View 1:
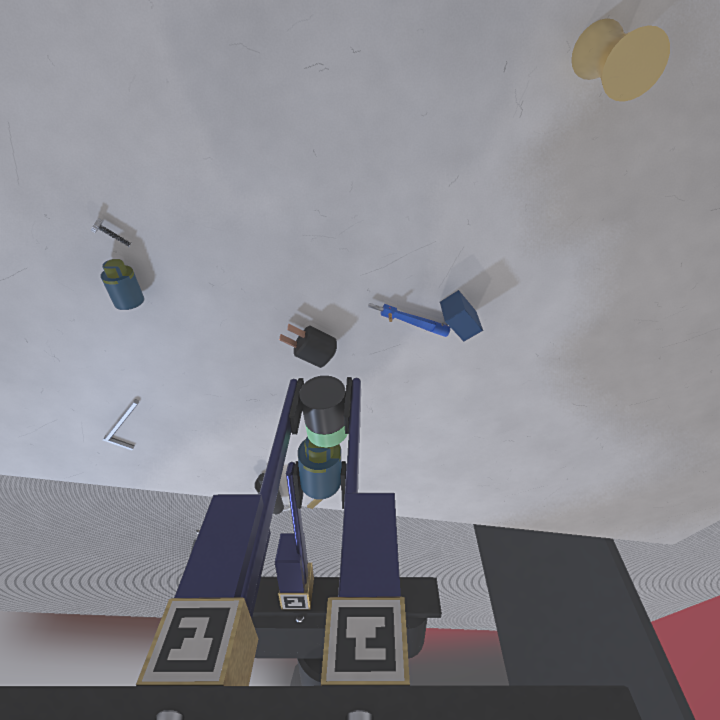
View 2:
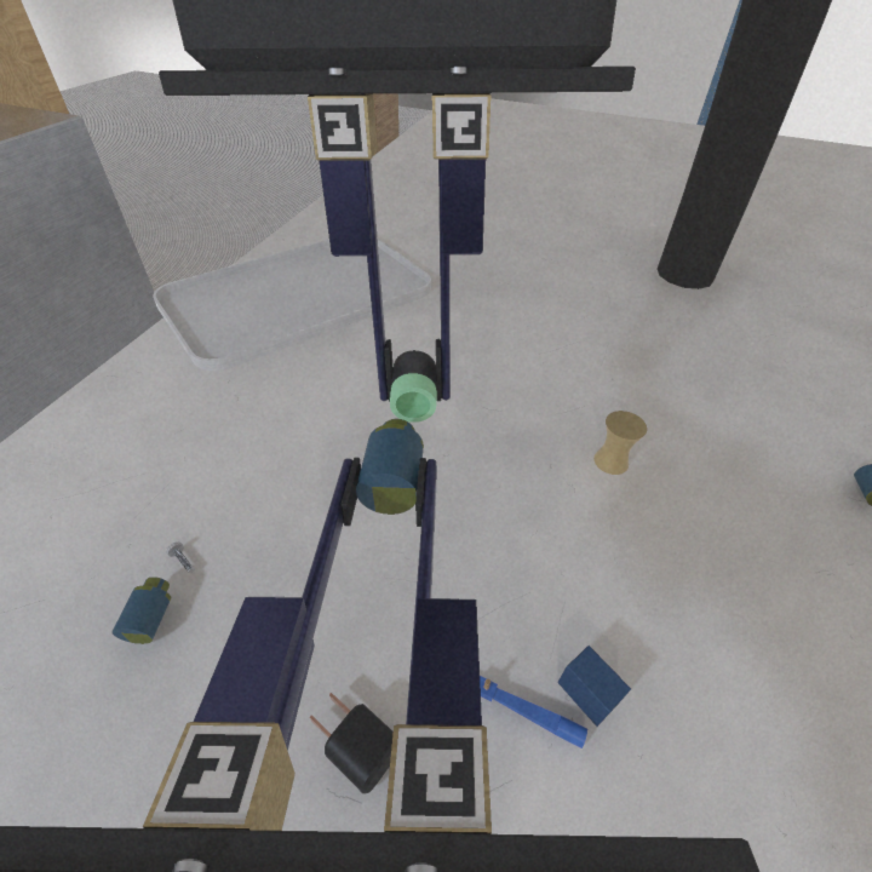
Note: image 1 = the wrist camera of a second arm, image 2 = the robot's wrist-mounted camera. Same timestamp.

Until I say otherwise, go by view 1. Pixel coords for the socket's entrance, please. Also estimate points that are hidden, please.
x=327, y=429
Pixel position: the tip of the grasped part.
x=319, y=441
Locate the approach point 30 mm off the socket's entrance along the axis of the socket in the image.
x=333, y=469
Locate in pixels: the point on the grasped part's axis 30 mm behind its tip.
x=320, y=479
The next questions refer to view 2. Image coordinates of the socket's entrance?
x=413, y=405
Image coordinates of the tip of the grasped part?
x=398, y=431
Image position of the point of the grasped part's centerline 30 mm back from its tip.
x=387, y=492
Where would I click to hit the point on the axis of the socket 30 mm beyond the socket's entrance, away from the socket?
x=410, y=463
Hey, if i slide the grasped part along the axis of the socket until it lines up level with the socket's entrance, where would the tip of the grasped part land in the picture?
x=399, y=410
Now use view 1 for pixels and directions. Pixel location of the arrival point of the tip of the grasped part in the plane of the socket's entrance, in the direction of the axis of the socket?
x=316, y=425
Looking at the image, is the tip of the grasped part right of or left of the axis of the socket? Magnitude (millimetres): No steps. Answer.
left, 4.6 mm
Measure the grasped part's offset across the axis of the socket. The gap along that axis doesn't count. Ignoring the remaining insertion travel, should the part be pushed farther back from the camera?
No.
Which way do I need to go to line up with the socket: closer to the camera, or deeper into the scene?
Closer to the camera.
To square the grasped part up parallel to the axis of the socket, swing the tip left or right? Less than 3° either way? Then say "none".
left
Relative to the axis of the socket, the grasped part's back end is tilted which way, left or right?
left
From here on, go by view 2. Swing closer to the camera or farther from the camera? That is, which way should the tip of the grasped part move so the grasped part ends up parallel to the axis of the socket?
closer
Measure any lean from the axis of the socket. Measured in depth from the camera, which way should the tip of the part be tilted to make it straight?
Toward the camera
